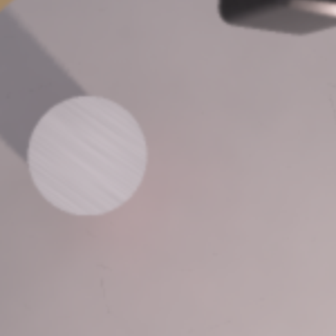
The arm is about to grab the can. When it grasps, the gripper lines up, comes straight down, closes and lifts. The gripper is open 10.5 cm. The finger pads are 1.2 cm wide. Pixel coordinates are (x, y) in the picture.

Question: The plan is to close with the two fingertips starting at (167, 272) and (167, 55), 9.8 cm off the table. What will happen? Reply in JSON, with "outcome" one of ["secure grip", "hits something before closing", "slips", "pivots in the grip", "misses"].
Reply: {"outcome": "misses"}
